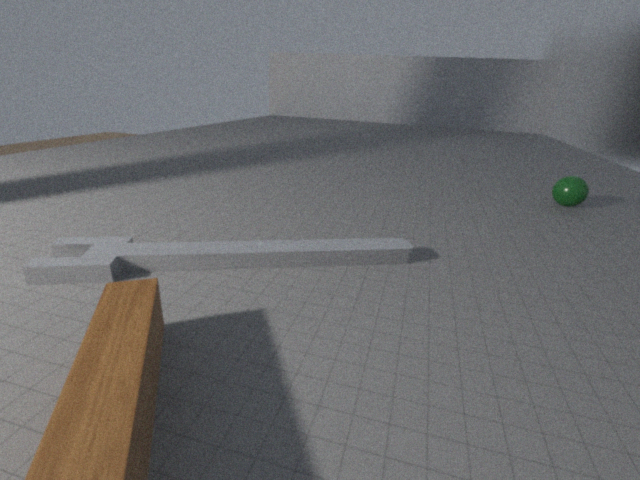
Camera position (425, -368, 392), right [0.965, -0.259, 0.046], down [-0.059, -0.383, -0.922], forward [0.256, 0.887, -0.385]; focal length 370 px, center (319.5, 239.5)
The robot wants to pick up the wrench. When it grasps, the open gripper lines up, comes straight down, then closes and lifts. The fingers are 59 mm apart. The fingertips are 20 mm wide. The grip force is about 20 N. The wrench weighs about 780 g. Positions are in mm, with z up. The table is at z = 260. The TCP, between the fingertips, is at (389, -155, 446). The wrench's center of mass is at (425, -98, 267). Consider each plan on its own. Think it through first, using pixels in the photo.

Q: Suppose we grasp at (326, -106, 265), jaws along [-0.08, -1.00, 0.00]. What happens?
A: Open fingertips: (92, 253) and (56, 294)
Their height above the table: 5 mm
Way in: a finger hits the wrench at (94, 244).
Answer: A finger hits the wrench on the way in.

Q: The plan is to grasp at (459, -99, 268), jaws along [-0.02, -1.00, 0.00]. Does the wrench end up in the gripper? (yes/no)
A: Open fingertips: (263, 237) and (272, 267)
Their height above the table: 8 mm
Way in: clear.
The fingers overlap it by 5 mm from their tips.
They meet a corner or a slope.
That's too steep for friction to hold.
Answer: no
